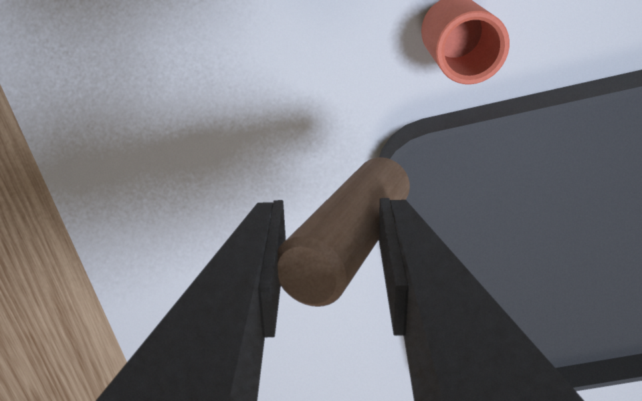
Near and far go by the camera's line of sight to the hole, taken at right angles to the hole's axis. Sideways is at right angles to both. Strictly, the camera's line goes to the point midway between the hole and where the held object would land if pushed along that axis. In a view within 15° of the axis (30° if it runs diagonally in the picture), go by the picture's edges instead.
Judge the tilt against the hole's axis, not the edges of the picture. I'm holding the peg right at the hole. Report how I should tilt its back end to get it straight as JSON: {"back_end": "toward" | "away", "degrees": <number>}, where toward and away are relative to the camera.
{"back_end": "away", "degrees": 15}
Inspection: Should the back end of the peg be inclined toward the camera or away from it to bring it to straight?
The back end should be inclined 15° away from the camera.
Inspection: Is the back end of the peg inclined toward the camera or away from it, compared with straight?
The back end is inclined 15° toward the camera.
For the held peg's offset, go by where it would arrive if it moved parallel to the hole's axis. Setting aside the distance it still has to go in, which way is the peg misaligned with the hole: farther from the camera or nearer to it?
Farther
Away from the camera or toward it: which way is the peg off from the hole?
away
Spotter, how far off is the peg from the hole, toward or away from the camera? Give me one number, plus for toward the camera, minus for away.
-9.1 mm
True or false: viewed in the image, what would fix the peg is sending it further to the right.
True
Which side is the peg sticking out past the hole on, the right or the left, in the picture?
left
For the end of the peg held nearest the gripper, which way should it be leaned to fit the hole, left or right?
right
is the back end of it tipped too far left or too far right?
left
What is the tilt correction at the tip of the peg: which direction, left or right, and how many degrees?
Left, 15°
